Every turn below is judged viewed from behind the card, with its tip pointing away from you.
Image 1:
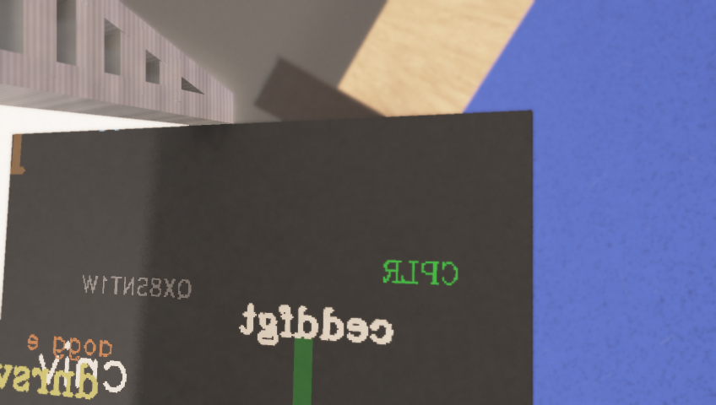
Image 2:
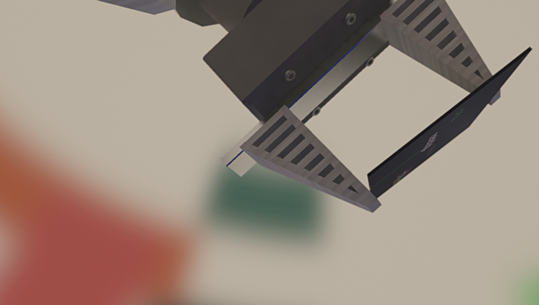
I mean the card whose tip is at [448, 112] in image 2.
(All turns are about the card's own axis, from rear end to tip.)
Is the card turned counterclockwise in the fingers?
yes
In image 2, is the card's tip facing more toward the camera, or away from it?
toward
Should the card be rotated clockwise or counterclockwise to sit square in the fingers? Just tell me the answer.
clockwise
